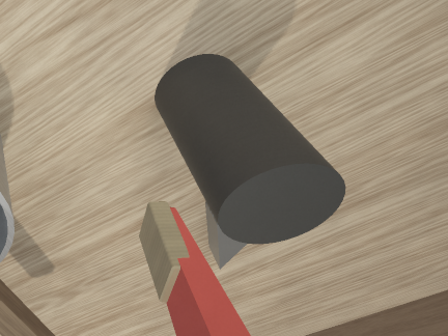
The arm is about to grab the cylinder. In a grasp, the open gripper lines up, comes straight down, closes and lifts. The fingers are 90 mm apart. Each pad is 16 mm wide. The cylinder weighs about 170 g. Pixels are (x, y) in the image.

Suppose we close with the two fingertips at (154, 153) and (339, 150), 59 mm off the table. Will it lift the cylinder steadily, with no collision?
Yes.
